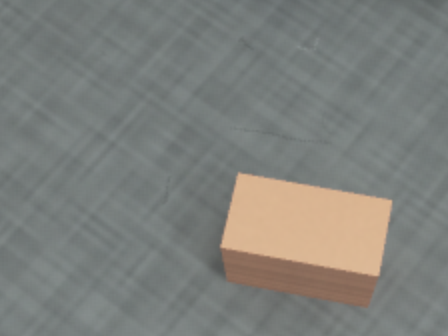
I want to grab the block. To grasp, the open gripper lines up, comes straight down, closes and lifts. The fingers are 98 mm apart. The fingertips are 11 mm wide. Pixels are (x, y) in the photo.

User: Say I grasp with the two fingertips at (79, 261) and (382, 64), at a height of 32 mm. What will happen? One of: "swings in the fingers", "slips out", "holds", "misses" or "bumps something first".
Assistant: misses
